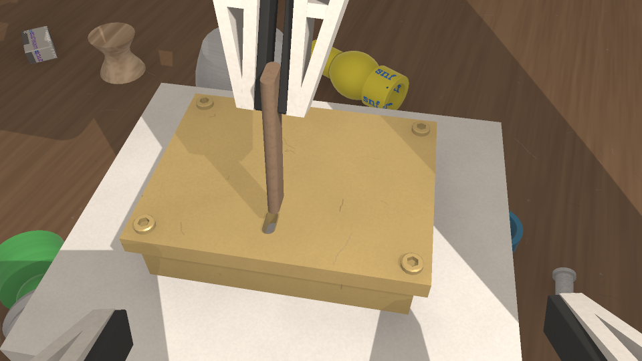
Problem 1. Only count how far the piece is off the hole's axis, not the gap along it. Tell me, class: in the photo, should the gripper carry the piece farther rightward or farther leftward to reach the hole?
It should carry it farther leftward.
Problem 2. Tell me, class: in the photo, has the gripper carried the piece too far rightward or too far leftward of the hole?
It has carried it too far rightward.
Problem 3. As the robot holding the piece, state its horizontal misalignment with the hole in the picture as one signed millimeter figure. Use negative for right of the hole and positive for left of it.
-2.2 mm
